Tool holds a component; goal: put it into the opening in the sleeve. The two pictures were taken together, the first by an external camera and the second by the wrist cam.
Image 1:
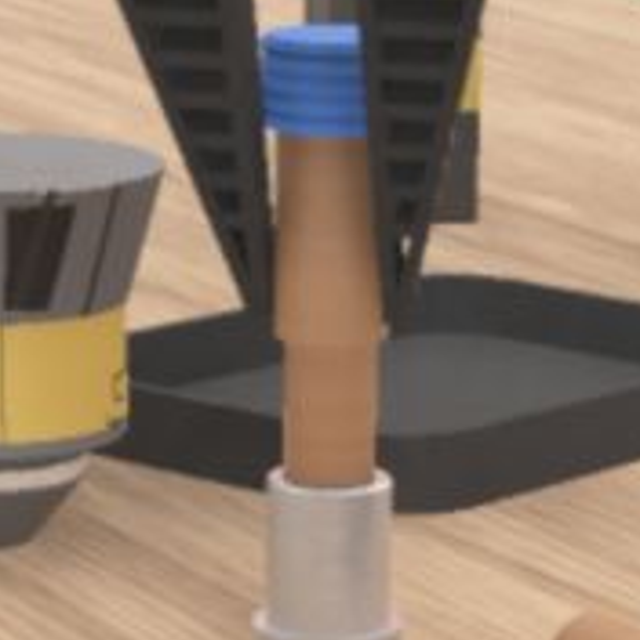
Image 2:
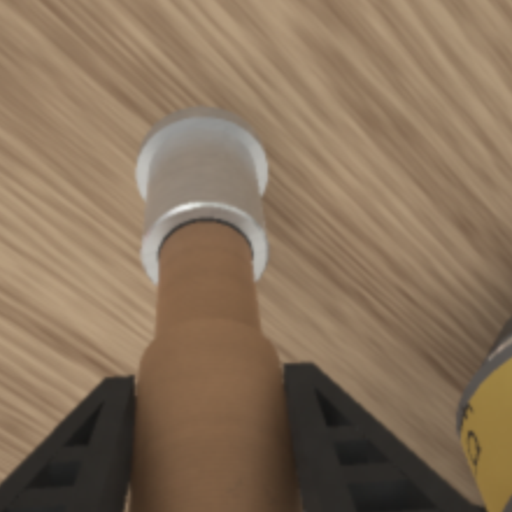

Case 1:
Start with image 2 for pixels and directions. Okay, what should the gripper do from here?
It's lined up and straight, so guide it straight in.
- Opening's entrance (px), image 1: (329, 476)
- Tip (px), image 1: (329, 475)
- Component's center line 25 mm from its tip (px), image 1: (331, 308)
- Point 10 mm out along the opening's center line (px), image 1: (330, 410)
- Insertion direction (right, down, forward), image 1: [-0.04, 0.94, 0.33]
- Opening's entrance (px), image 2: (205, 257)
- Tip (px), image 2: (205, 257)
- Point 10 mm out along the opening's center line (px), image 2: (207, 305)
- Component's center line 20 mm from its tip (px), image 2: (209, 364)
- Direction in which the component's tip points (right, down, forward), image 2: [-0.04, -0.50, 0.86]
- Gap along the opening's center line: 0.2 mm
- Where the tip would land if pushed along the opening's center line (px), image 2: (205, 257)
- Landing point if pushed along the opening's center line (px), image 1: (329, 476)
